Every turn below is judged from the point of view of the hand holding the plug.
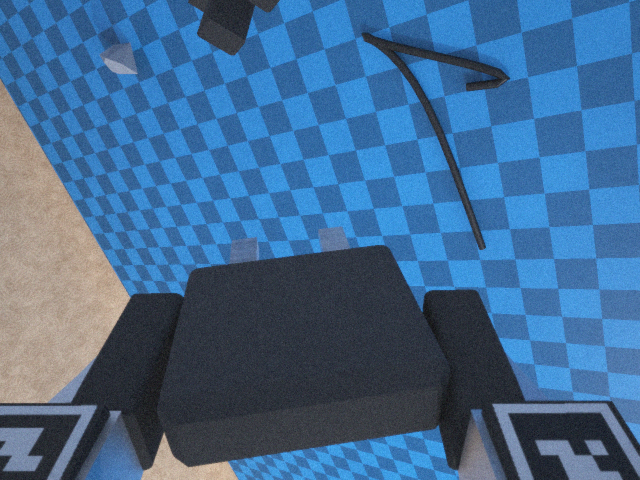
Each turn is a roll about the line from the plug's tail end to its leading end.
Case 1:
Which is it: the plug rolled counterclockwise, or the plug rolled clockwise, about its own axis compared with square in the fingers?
counterclockwise
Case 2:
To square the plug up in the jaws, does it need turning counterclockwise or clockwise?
clockwise
